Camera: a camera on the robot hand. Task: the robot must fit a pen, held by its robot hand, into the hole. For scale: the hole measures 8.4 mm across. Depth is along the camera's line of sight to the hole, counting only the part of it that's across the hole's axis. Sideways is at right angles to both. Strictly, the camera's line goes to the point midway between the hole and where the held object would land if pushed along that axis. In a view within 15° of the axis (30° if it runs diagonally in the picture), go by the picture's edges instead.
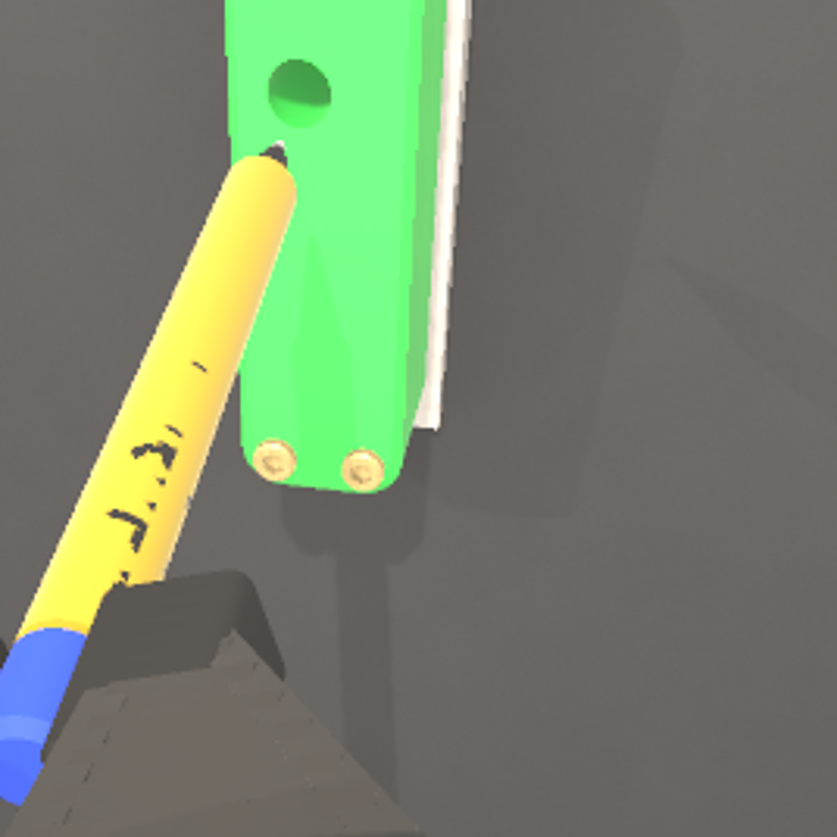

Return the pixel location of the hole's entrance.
(299, 94)

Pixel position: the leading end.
(280, 143)

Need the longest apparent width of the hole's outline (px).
71 px

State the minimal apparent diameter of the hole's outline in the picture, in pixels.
63 px

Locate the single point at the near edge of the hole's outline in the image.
(315, 65)

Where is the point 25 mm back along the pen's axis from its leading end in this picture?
(245, 230)

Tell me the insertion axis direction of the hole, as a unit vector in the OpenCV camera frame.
[0.16, -0.68, 0.72]

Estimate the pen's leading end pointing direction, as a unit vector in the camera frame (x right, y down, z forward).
[0.10, -0.68, 0.73]

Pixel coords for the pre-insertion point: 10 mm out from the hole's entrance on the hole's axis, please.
(282, 122)

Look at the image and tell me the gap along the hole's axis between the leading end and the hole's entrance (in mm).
17.8 mm

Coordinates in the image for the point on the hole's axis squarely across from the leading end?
(268, 146)

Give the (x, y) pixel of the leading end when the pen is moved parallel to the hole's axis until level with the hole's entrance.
(310, 91)

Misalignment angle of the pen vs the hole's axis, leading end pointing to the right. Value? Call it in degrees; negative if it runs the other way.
-3

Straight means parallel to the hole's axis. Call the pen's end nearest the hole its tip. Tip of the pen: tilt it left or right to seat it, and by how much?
Right by 3°

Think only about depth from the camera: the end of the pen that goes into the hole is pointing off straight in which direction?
Away from the camera

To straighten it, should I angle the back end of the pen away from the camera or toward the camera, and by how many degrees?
Away from the camera, 2 degrees

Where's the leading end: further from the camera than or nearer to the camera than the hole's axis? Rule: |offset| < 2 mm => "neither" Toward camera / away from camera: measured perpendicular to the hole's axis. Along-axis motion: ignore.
neither

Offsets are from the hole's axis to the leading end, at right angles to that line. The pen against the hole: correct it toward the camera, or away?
away
